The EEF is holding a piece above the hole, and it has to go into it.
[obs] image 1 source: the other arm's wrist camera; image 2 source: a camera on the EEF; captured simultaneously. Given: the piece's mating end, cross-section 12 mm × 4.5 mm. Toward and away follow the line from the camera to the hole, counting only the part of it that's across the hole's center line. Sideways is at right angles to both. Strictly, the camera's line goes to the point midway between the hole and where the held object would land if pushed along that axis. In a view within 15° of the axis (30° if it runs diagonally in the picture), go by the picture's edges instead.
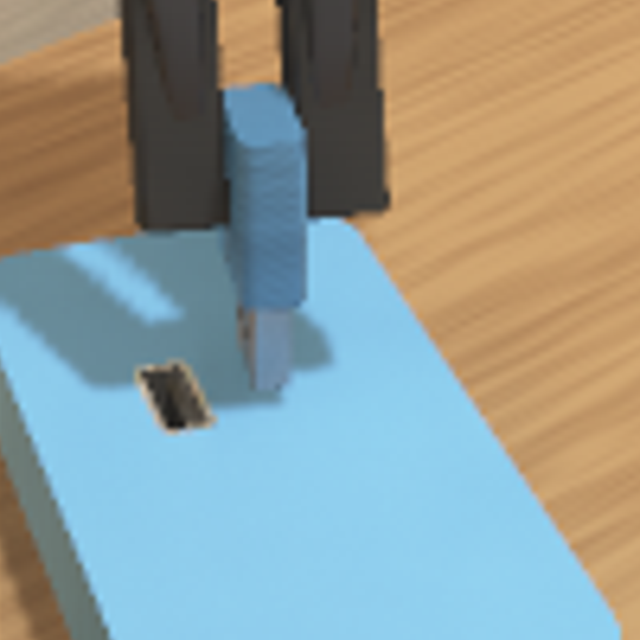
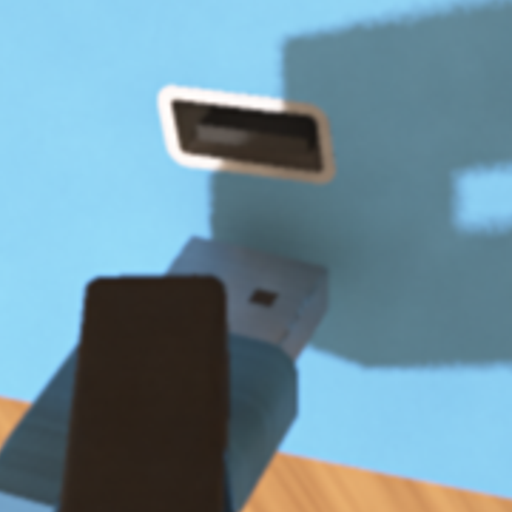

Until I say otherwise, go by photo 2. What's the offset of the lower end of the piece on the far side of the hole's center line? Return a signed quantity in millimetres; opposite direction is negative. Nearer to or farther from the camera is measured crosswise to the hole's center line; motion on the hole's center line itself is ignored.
9
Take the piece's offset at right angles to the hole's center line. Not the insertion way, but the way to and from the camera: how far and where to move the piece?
9 mm closer to the camera
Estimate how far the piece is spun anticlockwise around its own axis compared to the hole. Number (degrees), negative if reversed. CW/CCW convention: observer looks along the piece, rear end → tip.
-7
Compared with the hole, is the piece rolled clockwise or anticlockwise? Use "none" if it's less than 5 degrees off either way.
Clockwise
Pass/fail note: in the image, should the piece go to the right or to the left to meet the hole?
To the left
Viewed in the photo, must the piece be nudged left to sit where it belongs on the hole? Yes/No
Yes
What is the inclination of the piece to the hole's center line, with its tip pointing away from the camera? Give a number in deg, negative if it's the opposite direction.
1
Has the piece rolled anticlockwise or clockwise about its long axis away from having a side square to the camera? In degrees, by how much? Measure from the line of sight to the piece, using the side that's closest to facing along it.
27 degrees anticlockwise
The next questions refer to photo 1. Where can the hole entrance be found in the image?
(174, 397)
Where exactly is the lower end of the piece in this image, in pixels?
(264, 364)
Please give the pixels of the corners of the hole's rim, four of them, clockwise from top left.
(139, 372), (180, 365), (210, 423), (167, 430)
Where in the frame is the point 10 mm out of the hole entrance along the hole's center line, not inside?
(172, 327)
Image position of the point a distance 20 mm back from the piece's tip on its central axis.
(262, 217)
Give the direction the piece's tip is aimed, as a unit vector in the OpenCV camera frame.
[0.06, 0.86, 0.51]
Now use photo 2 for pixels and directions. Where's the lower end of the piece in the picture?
(260, 271)
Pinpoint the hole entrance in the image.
(246, 135)
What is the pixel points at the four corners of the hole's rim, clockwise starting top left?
(168, 96), (316, 114), (324, 173), (179, 154)
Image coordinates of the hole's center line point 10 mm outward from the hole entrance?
(189, 205)
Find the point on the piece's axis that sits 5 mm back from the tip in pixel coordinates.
(236, 307)
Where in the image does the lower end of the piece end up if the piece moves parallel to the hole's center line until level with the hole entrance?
(272, 255)
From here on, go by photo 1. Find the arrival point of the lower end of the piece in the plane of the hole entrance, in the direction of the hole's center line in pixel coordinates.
(264, 379)
